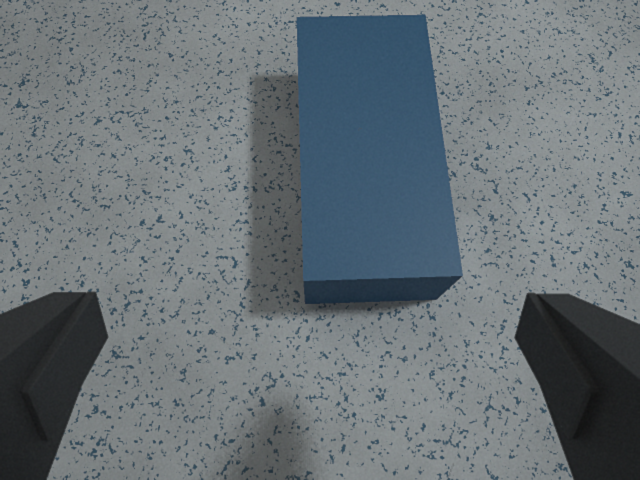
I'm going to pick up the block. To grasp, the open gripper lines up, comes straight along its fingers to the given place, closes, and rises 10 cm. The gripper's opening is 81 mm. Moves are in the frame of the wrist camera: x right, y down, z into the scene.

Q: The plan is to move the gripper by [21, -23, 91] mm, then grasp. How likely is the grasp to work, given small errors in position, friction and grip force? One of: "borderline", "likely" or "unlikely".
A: likely

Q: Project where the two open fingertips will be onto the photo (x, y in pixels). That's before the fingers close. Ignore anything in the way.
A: [265, 217] and [475, 218]

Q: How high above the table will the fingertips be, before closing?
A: 11 mm

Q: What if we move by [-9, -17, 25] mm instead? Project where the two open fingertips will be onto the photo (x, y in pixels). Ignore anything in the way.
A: [110, 229] and [439, 231]

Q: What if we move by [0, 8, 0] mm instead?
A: [103, 354] and [519, 354]
